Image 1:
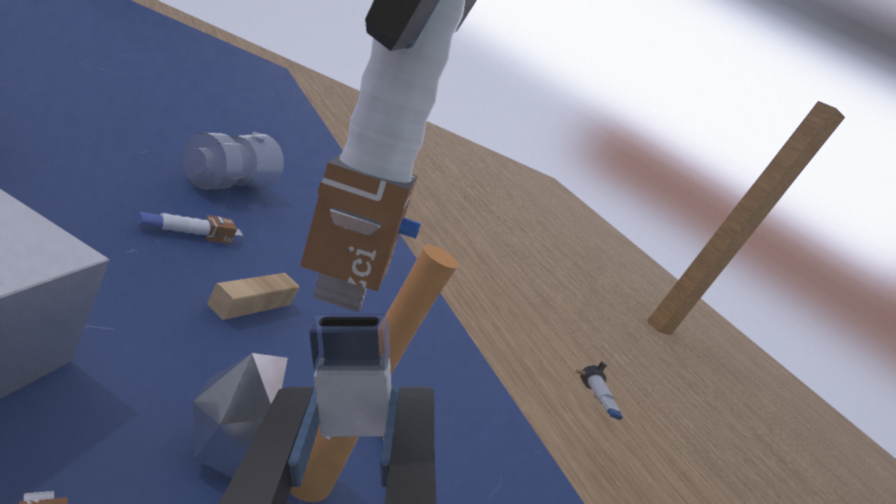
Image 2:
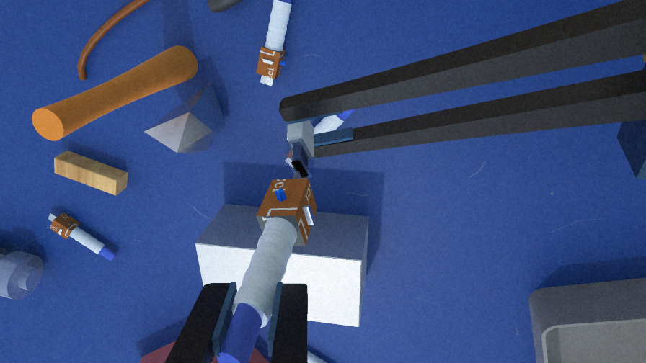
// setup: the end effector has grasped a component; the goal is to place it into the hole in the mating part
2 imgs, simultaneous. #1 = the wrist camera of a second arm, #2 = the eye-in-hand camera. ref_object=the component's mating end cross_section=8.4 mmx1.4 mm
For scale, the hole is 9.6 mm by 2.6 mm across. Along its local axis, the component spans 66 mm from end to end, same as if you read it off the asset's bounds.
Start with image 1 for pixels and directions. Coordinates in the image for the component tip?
(336, 303)

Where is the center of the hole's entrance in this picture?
(349, 321)

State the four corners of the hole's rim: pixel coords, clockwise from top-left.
(322, 317), (377, 317), (376, 325), (319, 325)

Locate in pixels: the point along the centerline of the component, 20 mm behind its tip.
(368, 194)

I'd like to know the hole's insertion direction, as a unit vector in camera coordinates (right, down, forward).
[0.00, 0.91, 0.41]

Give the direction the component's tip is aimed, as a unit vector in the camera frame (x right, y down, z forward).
[-0.31, 0.90, 0.29]

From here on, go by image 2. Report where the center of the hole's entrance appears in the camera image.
(300, 169)

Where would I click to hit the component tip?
(300, 180)

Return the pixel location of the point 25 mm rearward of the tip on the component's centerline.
(280, 233)

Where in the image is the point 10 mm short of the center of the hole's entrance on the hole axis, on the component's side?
(299, 194)

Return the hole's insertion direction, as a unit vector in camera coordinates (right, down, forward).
[-0.01, -0.82, 0.57]

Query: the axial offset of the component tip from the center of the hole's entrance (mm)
3.1

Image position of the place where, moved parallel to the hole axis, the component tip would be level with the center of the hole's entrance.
(300, 173)

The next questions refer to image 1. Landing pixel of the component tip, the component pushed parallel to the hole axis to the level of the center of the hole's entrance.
(337, 319)

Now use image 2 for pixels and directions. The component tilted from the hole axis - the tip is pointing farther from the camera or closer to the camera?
Farther

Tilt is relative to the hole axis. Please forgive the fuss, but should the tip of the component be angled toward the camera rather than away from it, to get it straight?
Yes

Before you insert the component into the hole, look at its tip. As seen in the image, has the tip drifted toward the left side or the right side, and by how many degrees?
The right side, 12.4 degrees

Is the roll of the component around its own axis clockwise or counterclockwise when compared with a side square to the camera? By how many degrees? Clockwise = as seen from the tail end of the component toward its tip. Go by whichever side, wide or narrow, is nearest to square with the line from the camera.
29.9° counterclockwise

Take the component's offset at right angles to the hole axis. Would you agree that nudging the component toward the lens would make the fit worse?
No

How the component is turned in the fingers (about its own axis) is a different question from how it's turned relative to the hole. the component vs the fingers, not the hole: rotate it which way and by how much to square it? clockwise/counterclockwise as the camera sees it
clockwise, 12.5°

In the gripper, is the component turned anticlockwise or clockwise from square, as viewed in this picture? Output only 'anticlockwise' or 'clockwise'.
anticlockwise

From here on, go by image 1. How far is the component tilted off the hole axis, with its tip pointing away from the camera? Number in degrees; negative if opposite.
-2.6

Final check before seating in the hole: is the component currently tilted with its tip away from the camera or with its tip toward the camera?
It is tilted with its tip 2.6° toward the camera.

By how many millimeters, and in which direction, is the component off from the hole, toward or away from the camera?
1.1 mm away from the camera
